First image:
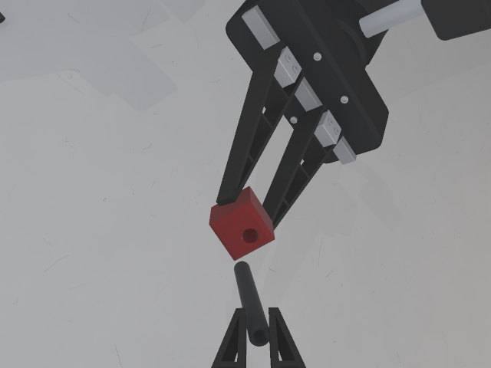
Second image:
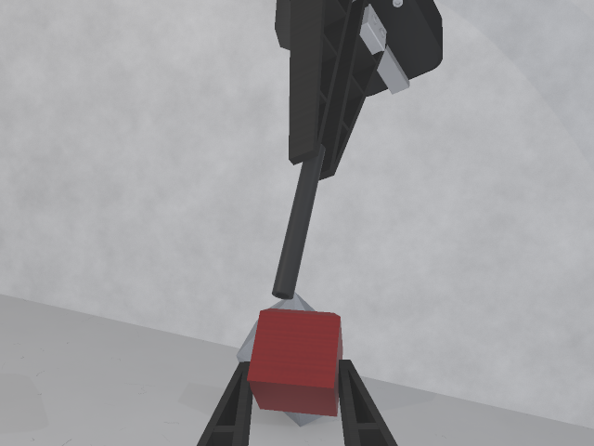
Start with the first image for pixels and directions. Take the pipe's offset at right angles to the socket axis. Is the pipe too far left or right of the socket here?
left

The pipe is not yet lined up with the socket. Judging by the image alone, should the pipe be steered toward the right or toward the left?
Toward the right

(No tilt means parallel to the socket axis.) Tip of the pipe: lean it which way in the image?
Right

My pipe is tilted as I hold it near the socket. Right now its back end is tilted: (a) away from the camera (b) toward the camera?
b

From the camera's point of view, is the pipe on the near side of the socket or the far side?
The far side.
